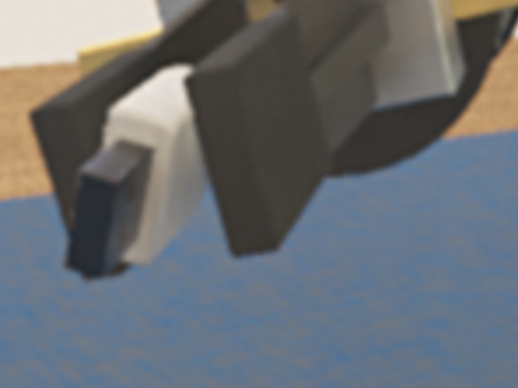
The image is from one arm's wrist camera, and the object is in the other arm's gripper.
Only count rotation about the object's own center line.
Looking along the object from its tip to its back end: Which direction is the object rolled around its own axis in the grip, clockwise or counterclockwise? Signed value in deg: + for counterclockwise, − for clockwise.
-28

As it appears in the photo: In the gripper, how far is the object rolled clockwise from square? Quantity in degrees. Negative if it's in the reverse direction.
28

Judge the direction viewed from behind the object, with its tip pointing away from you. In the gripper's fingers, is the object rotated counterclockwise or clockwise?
Counterclockwise

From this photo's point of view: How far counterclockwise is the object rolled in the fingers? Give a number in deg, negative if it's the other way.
-28
